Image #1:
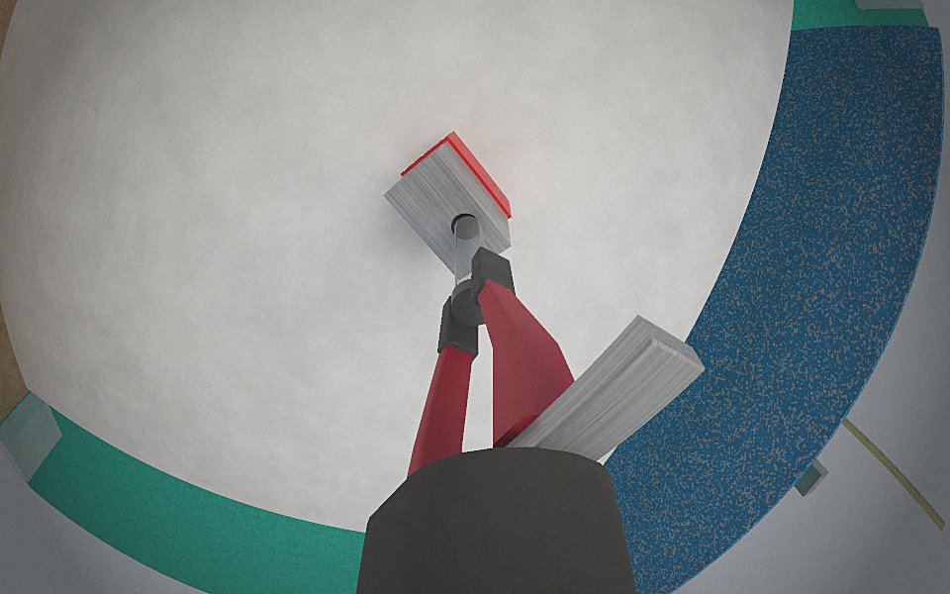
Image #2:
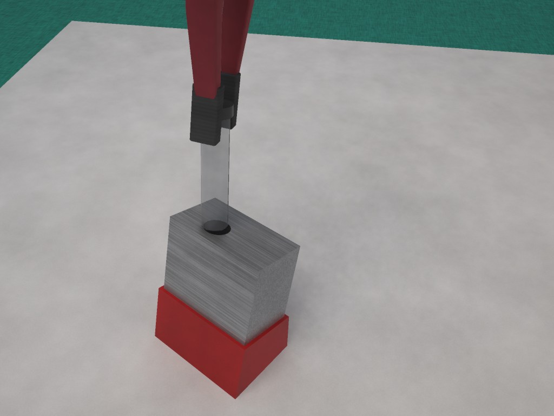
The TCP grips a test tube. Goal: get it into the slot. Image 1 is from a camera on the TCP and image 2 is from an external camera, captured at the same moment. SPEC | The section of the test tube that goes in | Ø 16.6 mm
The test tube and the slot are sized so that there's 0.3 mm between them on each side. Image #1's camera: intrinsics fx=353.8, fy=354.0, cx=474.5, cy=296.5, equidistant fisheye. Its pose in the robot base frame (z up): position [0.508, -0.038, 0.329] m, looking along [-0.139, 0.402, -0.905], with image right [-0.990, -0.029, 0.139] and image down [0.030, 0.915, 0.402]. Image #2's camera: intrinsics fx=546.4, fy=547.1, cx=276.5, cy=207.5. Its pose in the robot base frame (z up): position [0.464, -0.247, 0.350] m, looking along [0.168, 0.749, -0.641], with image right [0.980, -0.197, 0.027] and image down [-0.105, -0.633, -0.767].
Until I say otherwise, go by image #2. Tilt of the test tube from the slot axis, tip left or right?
Right

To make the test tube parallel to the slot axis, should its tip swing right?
No

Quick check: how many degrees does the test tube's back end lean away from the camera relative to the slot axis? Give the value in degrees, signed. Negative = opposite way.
2

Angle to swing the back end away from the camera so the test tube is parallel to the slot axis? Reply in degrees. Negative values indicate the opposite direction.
-2
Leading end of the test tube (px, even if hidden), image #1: (467, 228)
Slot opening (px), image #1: (465, 226)
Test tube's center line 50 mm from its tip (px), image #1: (472, 271)
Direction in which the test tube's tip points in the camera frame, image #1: [-0.06, -0.58, 0.81]
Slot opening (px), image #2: (217, 227)
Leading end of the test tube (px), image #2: (214, 225)
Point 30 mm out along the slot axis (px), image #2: (223, 185)
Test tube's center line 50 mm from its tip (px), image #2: (215, 150)
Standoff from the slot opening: 1.0 mm
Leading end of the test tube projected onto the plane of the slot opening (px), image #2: (214, 226)
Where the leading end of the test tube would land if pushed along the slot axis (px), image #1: (468, 227)
